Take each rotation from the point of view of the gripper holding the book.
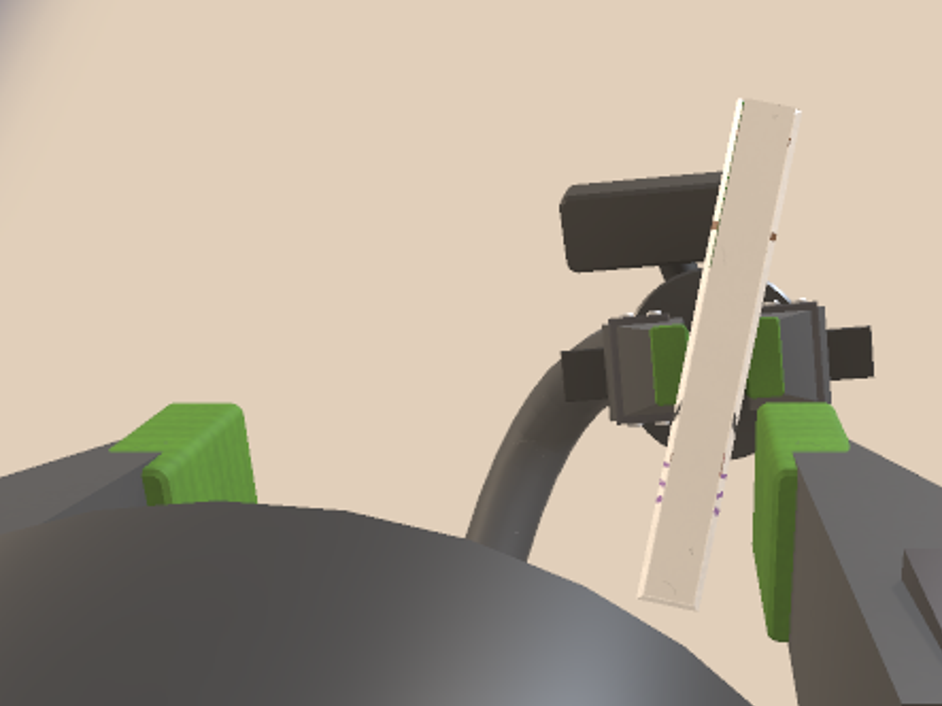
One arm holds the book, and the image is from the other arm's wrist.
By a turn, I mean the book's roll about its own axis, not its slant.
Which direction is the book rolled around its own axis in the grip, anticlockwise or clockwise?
anticlockwise

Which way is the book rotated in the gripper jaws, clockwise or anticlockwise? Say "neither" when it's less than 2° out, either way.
anticlockwise
